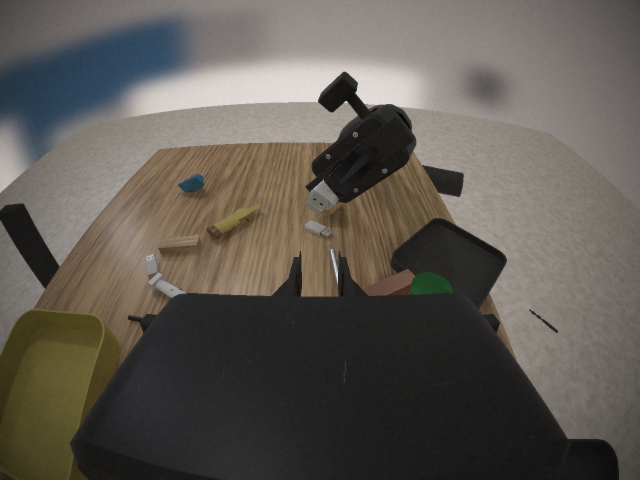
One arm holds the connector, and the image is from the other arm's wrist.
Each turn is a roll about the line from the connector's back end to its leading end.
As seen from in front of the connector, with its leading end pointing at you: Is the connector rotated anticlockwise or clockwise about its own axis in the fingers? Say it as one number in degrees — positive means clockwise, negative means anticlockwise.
-18
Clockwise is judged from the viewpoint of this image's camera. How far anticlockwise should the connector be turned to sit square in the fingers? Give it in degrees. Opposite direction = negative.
-18
